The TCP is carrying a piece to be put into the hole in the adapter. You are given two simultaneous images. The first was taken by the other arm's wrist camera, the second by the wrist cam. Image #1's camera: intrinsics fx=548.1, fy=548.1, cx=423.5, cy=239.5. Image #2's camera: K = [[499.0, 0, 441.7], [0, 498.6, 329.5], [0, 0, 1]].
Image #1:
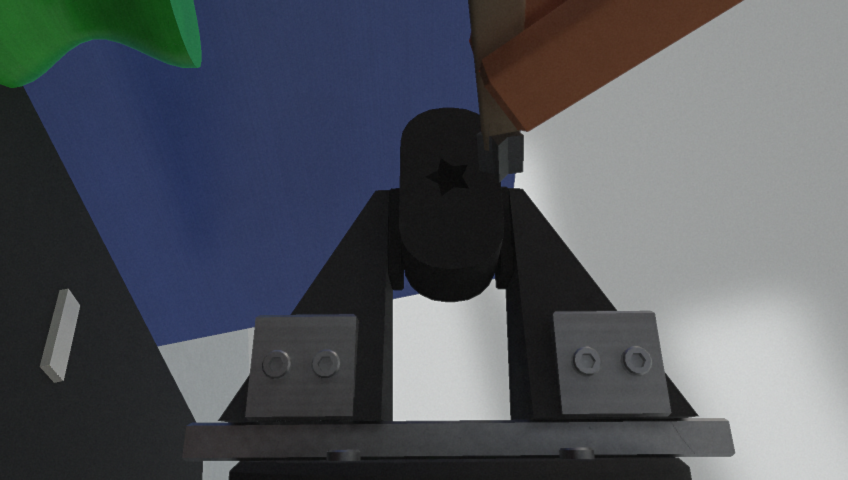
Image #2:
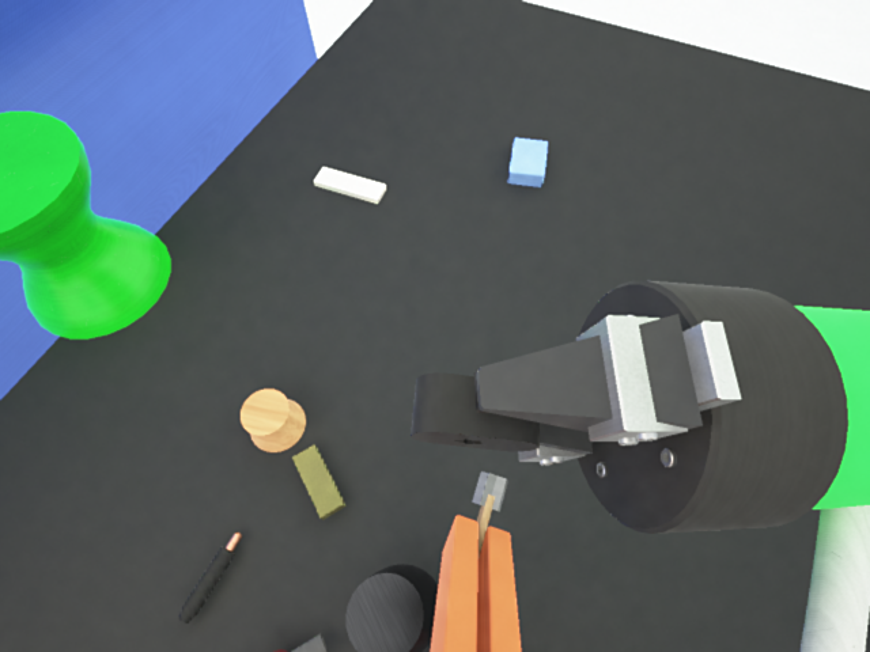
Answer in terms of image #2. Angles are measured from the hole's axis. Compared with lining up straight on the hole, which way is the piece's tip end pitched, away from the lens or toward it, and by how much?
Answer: Toward the lens, 2.5°

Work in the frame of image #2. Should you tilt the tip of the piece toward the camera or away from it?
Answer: away

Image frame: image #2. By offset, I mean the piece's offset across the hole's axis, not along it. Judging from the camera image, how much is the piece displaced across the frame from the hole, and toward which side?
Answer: 7.0 mm toward the right

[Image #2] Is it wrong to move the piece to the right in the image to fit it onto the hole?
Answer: Yes

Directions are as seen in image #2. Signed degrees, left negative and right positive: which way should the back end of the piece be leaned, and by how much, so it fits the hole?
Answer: +14.3°

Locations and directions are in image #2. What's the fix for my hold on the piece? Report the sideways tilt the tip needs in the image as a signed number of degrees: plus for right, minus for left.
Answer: -14.3°

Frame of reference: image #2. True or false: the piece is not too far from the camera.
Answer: True

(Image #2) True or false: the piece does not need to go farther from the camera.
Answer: False

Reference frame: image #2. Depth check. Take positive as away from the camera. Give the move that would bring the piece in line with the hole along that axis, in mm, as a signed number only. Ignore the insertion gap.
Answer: +7.0
